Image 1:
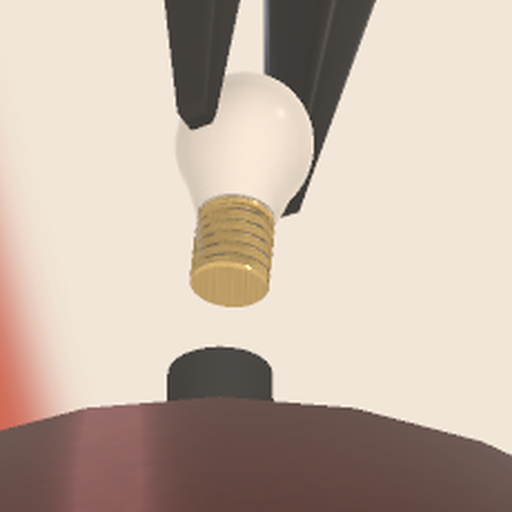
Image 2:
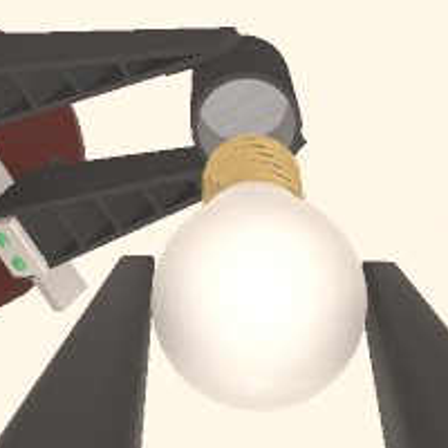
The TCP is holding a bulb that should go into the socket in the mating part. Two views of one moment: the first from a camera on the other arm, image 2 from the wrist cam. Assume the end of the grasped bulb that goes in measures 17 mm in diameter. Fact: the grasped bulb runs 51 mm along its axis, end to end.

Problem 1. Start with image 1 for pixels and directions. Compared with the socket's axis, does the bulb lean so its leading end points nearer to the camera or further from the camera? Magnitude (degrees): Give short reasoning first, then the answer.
Leading end at (228, 287)
50 mm back along its center line: (249, 97)
If it were straight, that would be at (227, 109)
The difference has a component of 13.6 px nearer to the camera
At about 3.43 px/mm, that's 13.6 / 3.43 = 4.0 mm
Its rear end leans asin(4.0 / 50) = 5° that way, so its leading end points further from the camera
So: Further, 5 degrees
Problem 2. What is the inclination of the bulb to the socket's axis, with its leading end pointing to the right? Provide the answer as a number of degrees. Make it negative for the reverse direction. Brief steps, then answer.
Leading end at (228, 287)
50 mm back along its center line: (249, 97)
If it were straight, that would be at (227, 109)
The difference has a component of 21.3 px to the right
At about 4.39 px/mm, that's 21.3 / 4.39 = 4.9 mm
Its rear end leans asin(4.9 / 50) = 6° that way, so its leading end points to the left
So: -6
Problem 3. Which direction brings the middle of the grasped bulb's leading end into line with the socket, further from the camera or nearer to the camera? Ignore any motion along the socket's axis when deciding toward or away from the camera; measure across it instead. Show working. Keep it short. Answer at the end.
Image 1: leading end at (228, 287), socket at (220, 375)
Image 2: leading end at (251, 176), socket at (246, 125)
Let g be the gap along the axis, d the offset away from image 1's camera, and s the offset to the right in image 1
s ≈ 1.8 mm
In image 1 it looks 17.9 mm out along the axis: 0.86 g - 0.51 d = 17.9
In image 2 it looks -0.2 mm across the axis (right is positive): 0.92 d + 0.4 s = -0.2
Solving: g = 20.2 mm, d = -1.0 mm
So: Further
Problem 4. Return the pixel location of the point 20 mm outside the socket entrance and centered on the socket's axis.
(220, 291)
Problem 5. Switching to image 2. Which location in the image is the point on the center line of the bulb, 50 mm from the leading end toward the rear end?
(262, 360)
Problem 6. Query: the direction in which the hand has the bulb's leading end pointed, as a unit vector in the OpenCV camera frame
[0.00, -0.37, 0.93]
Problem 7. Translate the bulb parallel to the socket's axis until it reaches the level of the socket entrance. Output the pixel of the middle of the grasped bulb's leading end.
(246, 136)
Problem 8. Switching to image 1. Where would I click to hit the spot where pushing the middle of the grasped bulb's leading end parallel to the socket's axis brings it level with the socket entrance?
(229, 372)
